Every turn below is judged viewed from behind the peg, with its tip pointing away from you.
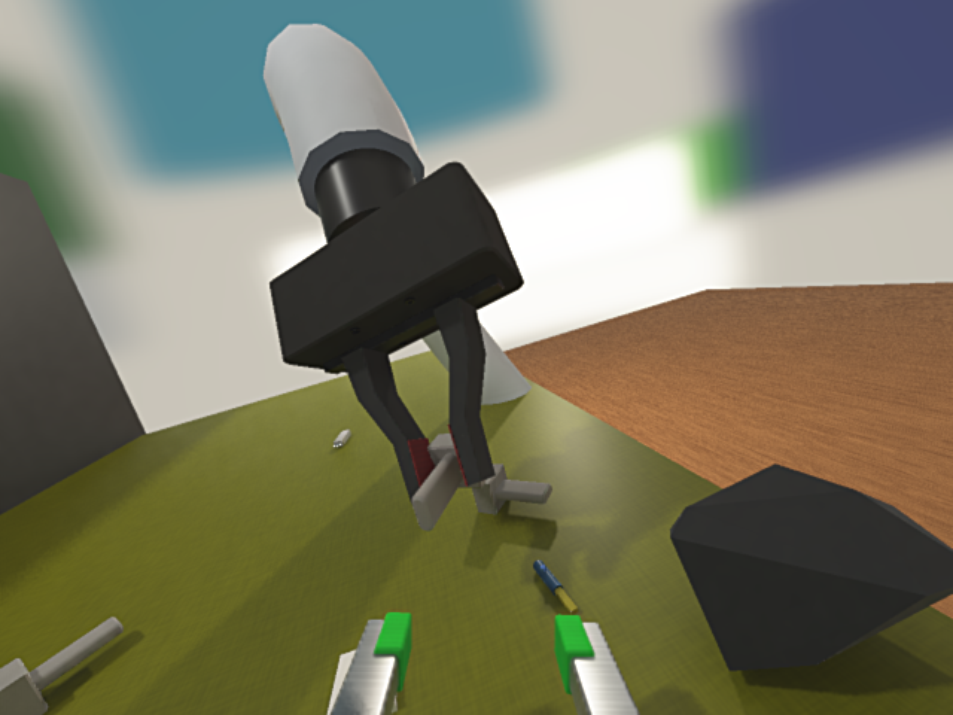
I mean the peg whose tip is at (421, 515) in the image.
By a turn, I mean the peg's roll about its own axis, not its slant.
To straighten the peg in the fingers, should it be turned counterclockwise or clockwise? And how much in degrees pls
clockwise, 13°

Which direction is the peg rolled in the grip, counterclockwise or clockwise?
counterclockwise
